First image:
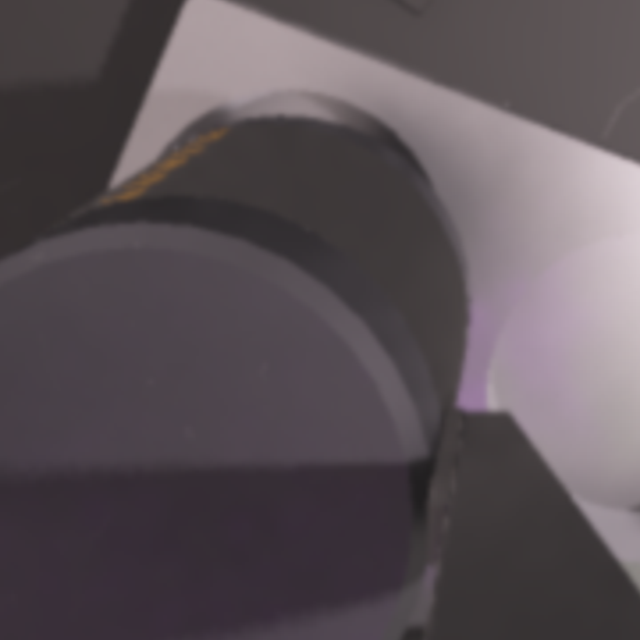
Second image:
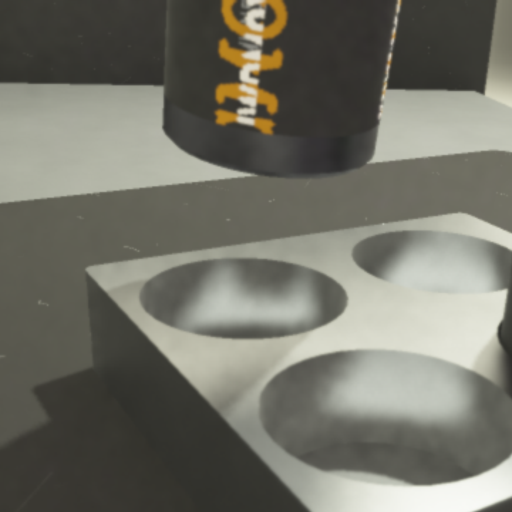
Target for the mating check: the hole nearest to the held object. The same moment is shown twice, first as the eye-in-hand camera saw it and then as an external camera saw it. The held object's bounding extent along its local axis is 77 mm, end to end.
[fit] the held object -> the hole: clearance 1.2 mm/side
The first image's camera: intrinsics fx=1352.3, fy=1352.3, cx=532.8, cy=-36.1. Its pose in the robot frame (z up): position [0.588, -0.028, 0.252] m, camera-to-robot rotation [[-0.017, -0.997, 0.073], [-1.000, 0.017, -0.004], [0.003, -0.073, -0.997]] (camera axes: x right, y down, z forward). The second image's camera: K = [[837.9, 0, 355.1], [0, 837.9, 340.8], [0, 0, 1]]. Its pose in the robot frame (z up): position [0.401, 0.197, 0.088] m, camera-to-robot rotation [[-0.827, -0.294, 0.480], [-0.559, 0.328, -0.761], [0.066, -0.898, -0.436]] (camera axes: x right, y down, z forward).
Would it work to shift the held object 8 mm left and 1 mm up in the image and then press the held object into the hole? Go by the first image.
No. Swing the held object's rear end 7° up in the image, pivoting on its leading end. Then make that move, and guide it straight in.
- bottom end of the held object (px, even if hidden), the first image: [286, 297]
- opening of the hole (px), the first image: [285, 250]
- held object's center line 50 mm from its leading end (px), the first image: [208, 415]
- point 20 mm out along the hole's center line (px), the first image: [265, 266]
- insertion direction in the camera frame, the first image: [0.00, 0.07, 1.00]
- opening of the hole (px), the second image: [245, 294]
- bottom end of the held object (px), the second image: [269, 142]
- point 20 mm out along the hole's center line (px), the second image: [246, 230]
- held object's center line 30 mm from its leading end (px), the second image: [281, 32]
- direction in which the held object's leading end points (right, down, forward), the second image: [-0.15, 0.85, 0.50]
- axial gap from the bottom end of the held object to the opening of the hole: 44 mm
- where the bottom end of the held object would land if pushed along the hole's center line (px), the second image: [266, 287]
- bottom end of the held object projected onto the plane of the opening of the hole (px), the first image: [327, 258]
